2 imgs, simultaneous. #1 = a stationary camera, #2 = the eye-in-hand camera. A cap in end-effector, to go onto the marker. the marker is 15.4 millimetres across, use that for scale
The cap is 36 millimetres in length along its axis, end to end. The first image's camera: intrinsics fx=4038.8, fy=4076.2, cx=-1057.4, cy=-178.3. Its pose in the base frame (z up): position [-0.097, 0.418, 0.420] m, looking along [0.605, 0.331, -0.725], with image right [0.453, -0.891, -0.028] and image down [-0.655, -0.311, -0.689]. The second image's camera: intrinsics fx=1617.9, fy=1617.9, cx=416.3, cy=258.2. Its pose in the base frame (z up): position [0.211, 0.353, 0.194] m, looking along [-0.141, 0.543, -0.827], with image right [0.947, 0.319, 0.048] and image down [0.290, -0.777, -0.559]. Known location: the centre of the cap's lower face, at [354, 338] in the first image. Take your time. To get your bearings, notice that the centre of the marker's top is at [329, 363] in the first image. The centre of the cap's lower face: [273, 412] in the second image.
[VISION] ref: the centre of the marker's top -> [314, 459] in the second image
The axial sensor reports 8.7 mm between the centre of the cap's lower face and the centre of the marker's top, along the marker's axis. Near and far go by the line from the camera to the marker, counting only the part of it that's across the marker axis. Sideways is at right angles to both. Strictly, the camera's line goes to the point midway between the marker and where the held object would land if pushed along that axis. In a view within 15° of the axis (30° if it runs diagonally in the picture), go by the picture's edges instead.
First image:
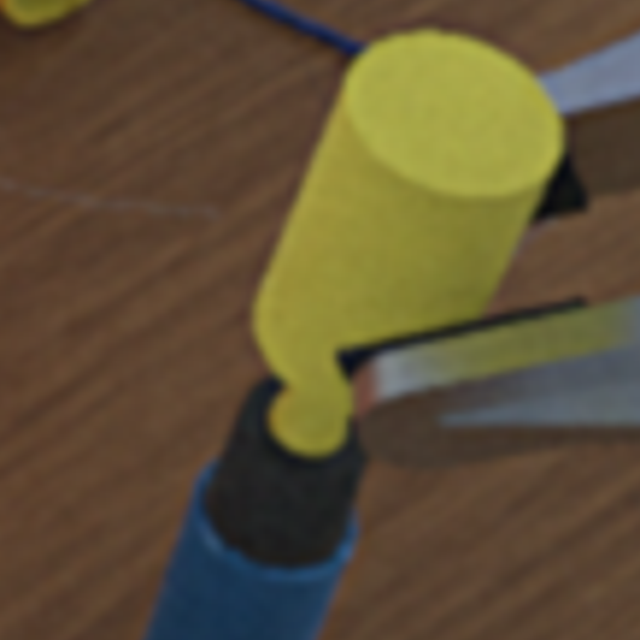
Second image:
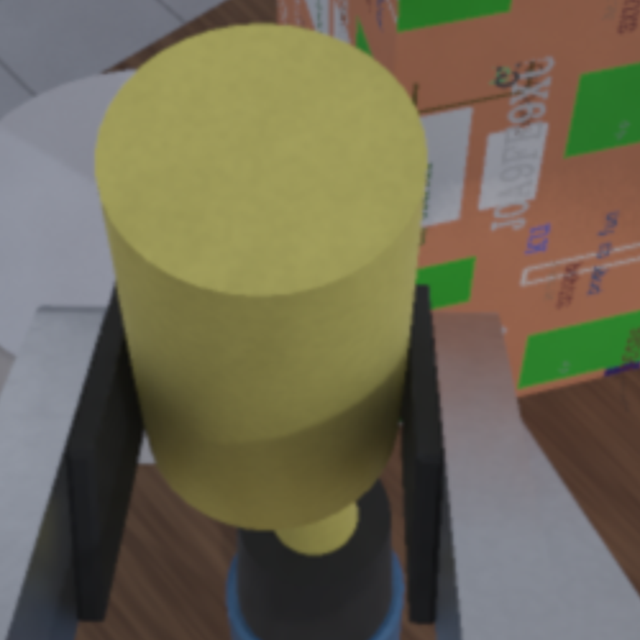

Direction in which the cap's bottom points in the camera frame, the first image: [-0.01, 0.69, 0.72]
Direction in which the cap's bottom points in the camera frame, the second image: [-0.06, 0.52, 0.85]
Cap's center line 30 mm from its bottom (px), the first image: [436, 152]
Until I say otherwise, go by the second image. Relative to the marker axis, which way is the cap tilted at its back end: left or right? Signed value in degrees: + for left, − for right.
0
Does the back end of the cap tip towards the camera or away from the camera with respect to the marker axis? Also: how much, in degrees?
Towards, 2°
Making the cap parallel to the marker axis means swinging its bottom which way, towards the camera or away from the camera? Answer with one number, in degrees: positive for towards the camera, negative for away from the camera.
2
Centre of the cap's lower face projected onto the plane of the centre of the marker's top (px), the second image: [275, 462]
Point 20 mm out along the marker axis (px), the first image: [373, 245]
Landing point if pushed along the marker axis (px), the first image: [335, 388]
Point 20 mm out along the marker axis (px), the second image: [312, 336]
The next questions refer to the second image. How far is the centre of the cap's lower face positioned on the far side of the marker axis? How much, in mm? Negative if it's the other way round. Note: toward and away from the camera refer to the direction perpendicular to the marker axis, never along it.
0
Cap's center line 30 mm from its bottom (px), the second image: [264, 205]
